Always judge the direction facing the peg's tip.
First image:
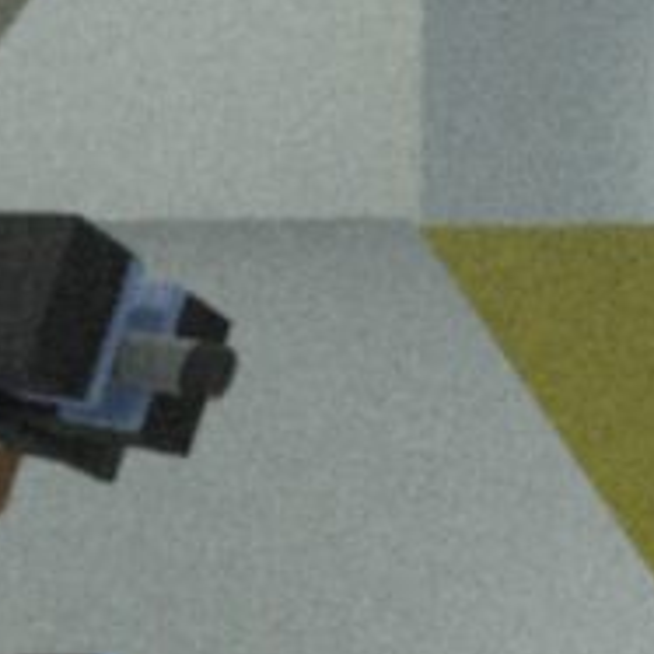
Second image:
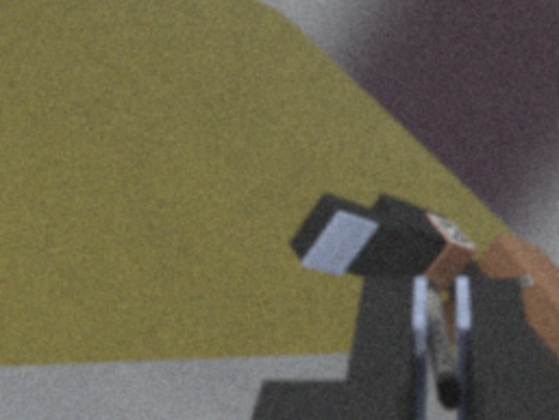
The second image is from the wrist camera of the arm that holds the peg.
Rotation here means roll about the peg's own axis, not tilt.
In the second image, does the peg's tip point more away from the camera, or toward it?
Away

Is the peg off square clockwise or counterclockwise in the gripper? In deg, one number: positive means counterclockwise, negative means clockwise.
-8
